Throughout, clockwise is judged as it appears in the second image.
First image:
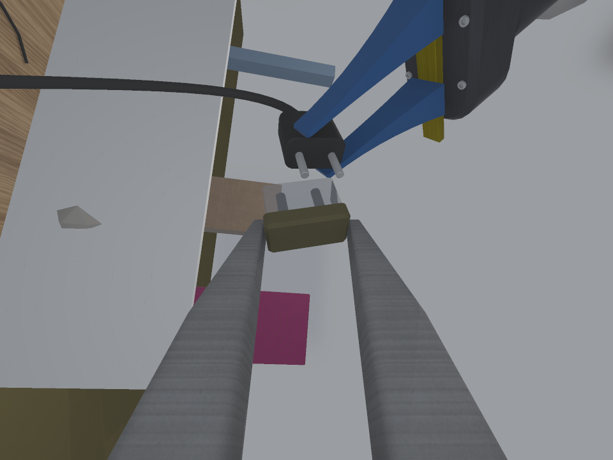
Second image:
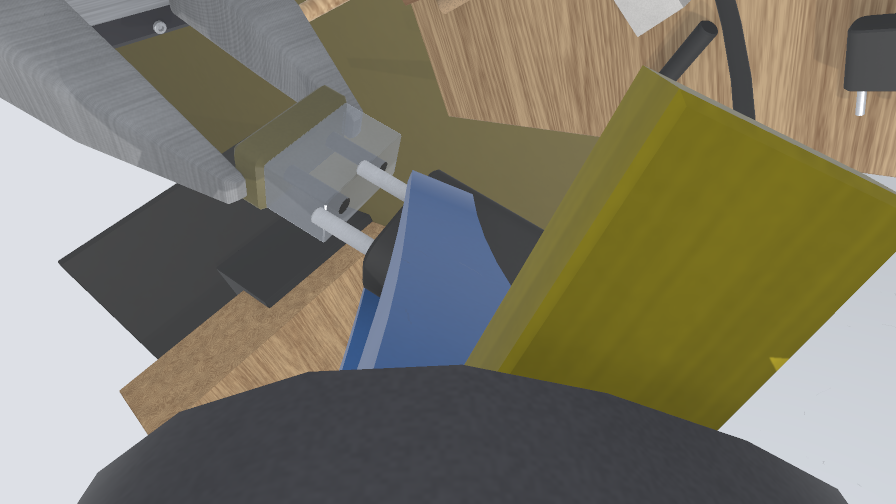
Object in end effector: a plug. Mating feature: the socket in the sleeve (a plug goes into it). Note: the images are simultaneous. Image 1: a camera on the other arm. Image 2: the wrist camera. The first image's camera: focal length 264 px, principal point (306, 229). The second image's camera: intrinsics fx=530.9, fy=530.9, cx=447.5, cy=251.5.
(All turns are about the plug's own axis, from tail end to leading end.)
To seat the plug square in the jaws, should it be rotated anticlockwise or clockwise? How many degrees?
32° clockwise
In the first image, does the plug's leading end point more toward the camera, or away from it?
Toward
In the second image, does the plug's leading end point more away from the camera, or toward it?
Away
